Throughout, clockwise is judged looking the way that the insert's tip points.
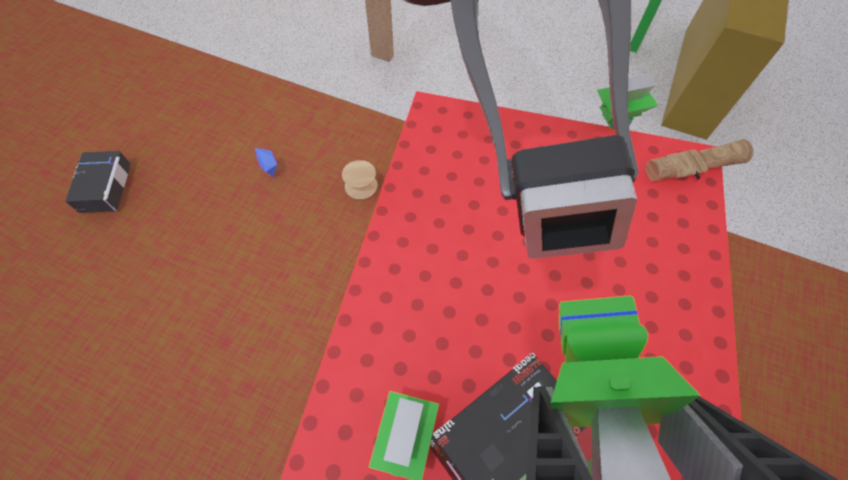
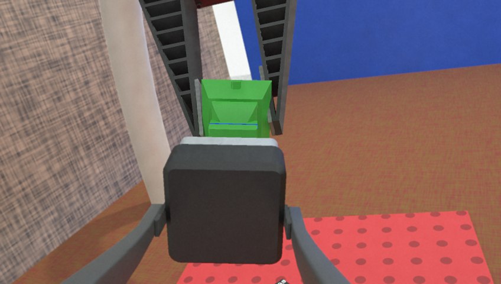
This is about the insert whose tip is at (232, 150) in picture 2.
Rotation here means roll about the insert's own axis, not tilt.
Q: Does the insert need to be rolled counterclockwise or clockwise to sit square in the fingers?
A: Clockwise
